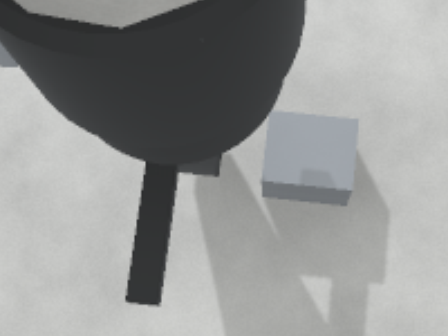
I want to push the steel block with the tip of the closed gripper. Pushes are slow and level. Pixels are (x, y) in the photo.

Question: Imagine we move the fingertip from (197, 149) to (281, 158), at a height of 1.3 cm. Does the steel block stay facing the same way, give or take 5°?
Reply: Yes.
